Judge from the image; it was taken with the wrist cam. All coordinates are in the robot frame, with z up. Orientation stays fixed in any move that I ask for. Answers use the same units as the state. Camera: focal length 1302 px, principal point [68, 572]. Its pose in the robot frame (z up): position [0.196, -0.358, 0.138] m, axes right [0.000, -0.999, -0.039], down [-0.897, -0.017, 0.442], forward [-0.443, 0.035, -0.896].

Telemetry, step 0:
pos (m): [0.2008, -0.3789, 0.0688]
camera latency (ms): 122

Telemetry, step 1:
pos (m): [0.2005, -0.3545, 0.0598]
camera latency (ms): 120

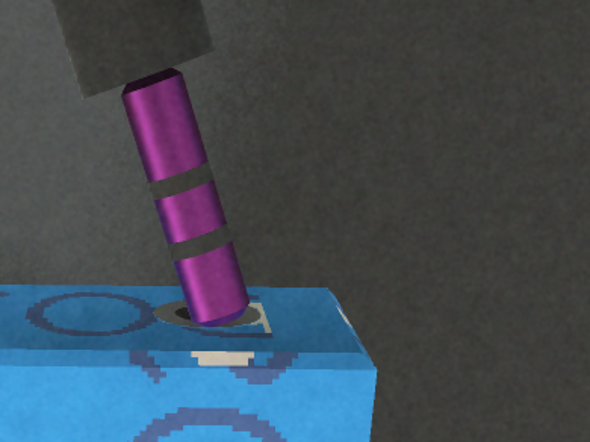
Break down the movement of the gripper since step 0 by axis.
[-0.0003, 0.0244, -0.0090]
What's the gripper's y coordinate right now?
-0.3545
